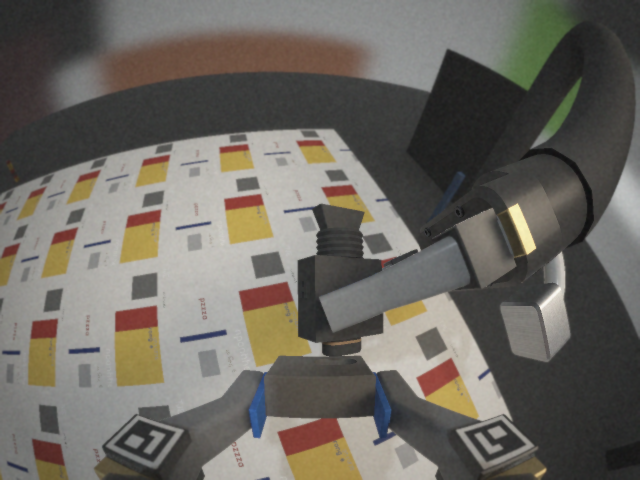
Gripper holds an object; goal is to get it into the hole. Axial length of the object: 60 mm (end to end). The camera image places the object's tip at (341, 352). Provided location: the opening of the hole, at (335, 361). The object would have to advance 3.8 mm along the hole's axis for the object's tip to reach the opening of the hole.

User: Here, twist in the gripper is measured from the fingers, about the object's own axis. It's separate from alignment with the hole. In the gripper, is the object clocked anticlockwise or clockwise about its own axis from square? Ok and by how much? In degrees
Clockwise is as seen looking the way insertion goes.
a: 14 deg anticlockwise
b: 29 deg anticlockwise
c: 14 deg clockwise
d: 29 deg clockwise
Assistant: b
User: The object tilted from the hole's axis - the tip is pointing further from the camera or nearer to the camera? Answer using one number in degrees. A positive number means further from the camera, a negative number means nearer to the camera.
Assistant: 0
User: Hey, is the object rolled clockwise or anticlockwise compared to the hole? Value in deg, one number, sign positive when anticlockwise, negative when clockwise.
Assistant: +29
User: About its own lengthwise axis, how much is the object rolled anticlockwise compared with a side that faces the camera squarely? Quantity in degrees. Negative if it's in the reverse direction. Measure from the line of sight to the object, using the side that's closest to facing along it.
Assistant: +33
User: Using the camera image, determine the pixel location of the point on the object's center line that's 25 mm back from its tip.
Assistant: (341, 292)
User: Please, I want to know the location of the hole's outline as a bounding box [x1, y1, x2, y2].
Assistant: [314, 358, 356, 364]
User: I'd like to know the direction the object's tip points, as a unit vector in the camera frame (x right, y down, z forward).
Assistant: [0.01, 0.98, -0.21]
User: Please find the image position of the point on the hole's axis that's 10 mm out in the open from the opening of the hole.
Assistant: (335, 338)
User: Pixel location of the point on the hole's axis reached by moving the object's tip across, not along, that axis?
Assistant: (335, 352)
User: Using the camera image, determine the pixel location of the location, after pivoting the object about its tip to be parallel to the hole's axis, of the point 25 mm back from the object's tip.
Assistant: (341, 292)
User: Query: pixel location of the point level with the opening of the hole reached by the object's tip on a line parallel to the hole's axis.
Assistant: (341, 361)
